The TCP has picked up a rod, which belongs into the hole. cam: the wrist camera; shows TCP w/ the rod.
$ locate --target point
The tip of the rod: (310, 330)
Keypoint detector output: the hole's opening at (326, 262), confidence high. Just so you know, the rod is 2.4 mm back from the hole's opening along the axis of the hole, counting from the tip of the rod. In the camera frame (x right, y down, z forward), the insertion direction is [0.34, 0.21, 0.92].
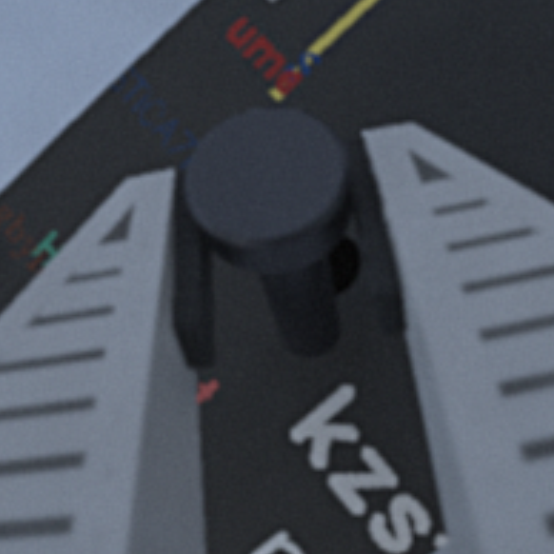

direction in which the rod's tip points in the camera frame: [0.22, 0.53, 0.82]
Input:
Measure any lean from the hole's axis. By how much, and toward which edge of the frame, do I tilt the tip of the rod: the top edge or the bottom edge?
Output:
19° toward the top edge
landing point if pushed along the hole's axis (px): (315, 332)
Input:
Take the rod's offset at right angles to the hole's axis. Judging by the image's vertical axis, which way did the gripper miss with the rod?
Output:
Down
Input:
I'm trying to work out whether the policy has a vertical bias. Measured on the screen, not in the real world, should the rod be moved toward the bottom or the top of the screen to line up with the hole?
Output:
Top
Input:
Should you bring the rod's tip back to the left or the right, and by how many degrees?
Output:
The right, 6°
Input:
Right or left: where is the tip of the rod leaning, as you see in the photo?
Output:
left
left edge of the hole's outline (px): (291, 264)
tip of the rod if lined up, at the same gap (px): (321, 259)
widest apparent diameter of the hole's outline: 71 px
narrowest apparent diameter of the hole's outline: 68 px
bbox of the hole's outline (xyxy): [291, 227, 361, 298]
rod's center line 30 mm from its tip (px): (268, 181)
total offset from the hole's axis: 8 mm
